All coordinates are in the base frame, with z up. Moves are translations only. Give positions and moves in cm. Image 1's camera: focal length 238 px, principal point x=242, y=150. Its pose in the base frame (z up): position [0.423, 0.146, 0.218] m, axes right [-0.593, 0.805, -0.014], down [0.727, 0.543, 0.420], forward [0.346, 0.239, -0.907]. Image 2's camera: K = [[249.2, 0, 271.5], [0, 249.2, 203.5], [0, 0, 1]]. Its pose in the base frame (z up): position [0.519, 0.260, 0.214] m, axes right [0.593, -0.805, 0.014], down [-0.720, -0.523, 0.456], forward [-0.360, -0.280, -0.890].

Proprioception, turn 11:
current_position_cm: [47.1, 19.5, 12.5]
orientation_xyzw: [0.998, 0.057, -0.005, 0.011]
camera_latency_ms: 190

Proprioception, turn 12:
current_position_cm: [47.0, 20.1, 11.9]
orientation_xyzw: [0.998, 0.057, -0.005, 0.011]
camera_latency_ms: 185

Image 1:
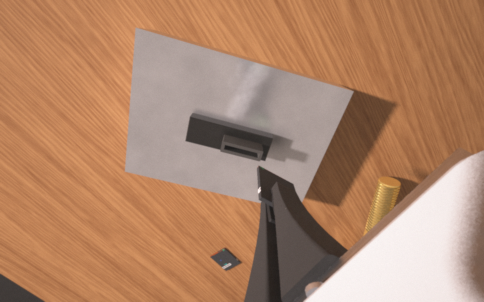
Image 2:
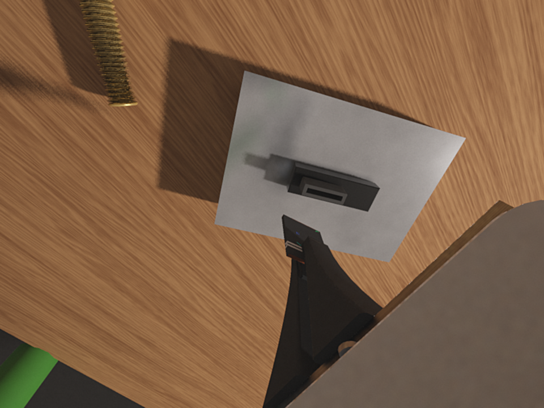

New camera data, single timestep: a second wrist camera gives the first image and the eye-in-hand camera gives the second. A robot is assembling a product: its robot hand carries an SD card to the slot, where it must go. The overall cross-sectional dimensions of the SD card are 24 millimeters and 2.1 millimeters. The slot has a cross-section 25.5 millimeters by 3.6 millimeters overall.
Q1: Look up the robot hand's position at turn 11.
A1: [47.1, 19.5, 12.5]

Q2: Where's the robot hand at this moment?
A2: [47.0, 20.1, 11.9]

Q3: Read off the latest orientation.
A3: [0.998, 0.057, -0.005, 0.011]

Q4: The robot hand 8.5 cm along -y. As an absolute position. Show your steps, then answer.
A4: Now at [47.0, 20.1, 11.9]
Move by [0.0, -8.5, 0.0]
x: 47.0 + 0.0 = 47.0
y: 20.1 - 8.5 = 11.6
z: 11.9 + 0.0 = 11.9
Answer: [47.0, 11.6, 11.9]

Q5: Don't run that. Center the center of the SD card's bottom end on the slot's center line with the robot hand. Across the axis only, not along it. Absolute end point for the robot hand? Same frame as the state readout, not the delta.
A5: [48.3, 18.5, 11.9]
